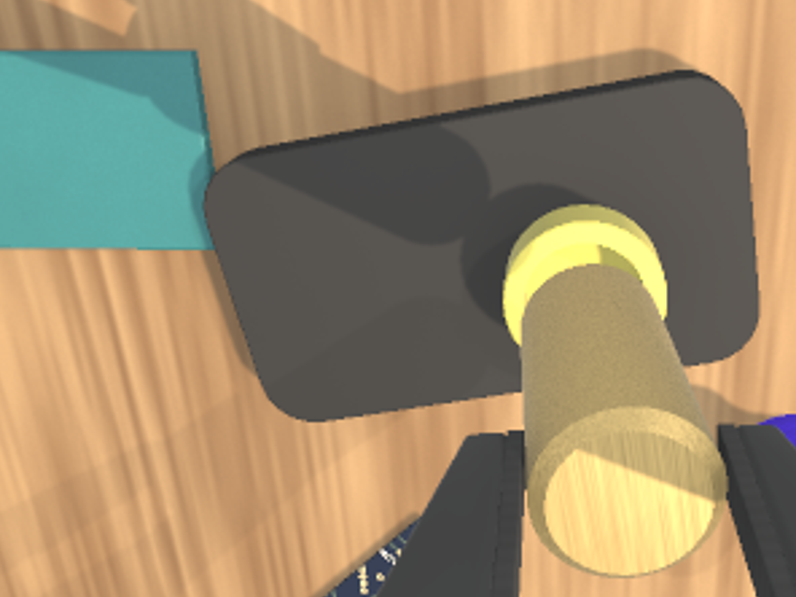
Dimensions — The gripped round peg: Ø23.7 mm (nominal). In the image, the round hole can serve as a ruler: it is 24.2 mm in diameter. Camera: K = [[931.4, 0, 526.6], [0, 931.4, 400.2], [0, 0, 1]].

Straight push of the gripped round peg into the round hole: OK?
Not yet. Tilt the gripped round peg's tail end 3° left, pivoting on its tip. Shift the gripped round peg 5 mm away from the camera. Then push it straight in.
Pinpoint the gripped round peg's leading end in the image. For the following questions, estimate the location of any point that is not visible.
[589, 327]
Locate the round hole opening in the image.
[584, 302]
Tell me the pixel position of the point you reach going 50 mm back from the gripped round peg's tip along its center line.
[623, 478]
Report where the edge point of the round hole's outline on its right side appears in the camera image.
[645, 296]
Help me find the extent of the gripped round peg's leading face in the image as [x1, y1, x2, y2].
[531, 271, 647, 379]
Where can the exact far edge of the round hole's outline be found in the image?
[589, 358]
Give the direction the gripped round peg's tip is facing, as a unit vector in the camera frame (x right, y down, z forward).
[-0.02, -0.44, 0.90]
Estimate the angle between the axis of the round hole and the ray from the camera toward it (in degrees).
20°
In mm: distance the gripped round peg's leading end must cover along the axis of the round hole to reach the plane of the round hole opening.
27 mm
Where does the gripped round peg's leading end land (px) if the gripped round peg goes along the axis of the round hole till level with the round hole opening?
[584, 276]
